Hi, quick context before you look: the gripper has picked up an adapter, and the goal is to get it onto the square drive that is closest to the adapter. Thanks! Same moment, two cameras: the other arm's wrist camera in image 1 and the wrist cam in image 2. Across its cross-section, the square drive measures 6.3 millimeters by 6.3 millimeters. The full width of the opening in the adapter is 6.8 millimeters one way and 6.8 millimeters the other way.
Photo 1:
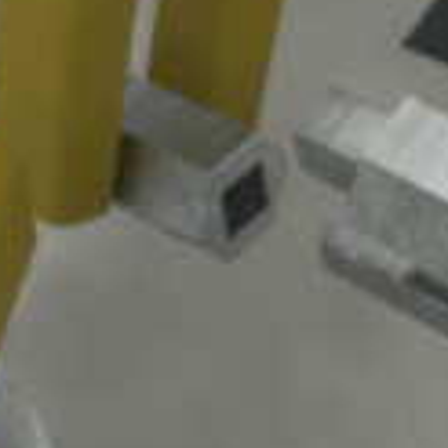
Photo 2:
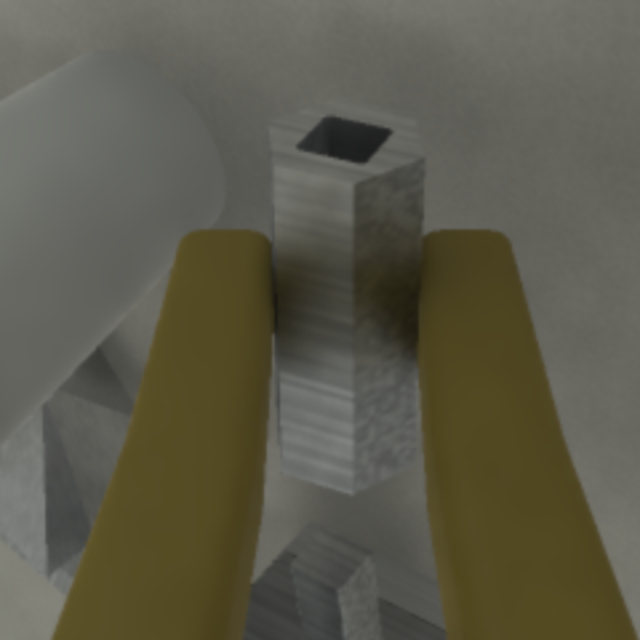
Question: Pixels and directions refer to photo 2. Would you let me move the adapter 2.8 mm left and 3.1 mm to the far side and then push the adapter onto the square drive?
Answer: No. That move goes the wrong way. Tilt the adapter's back end 5° left and 5° to the near side, pivoting on its leading end. Twist it 11° clockwise, as seen from its back end. Move the adapter 2.8 mm left and 3.1 mm to the near side. Then push it straight on.
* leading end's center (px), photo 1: (245, 199)
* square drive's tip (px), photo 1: (339, 232)
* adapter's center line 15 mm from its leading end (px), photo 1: (141, 149)
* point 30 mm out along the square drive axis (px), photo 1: (111, 109)
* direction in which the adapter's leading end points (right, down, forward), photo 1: [0.82, 0.37, -0.44]
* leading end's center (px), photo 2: (345, 446)
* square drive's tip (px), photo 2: (331, 557)
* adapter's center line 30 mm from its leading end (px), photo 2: (345, 190)
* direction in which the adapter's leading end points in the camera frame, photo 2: [0.00, 0.82, 0.58]
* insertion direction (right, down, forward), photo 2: [0.08, 0.76, 0.65]
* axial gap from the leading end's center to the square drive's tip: 12.9 mm
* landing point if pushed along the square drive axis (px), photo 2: (355, 531)
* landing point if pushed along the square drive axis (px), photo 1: (344, 253)
